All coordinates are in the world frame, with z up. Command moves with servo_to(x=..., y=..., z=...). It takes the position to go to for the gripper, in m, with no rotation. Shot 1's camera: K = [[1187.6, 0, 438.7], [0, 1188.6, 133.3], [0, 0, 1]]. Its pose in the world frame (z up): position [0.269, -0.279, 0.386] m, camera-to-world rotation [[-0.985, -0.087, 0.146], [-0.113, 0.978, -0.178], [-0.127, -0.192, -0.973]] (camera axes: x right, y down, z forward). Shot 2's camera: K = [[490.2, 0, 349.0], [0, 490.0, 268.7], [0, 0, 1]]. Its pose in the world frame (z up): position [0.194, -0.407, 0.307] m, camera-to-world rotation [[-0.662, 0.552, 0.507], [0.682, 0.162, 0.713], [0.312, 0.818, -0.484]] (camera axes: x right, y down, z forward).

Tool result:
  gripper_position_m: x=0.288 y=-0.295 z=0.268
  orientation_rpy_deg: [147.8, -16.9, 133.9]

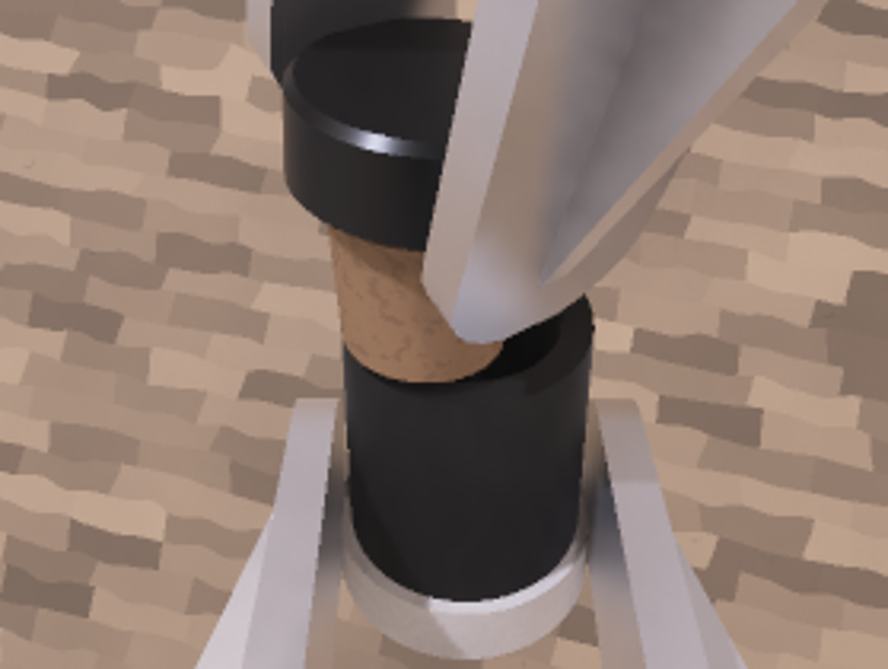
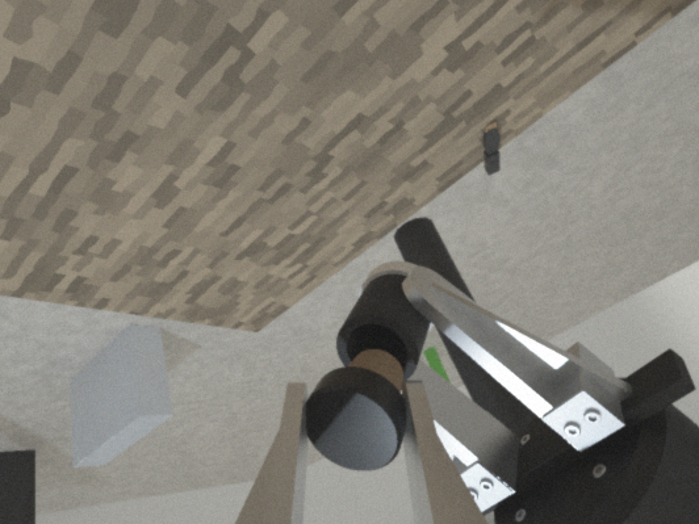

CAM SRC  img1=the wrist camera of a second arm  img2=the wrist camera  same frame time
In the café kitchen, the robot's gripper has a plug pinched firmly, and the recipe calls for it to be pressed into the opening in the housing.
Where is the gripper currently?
x=0.288 y=-0.295 z=0.268
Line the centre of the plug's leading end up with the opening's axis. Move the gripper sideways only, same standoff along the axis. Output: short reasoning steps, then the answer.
Now at x=0.288 y=-0.295 z=0.268
Move by x=-0.004 y=-0.004 z=-0.004
x: 0.288 - 0.004 = 0.284
y: -0.295 - 0.004 = -0.299
z: 0.268 - 0.004 = 0.264
=> servo_to(x=0.284, y=-0.299, z=0.264)
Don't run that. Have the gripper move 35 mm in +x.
servo_to(x=0.323, y=-0.295, z=0.268)
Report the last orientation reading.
[147.8, -16.9, 133.9]
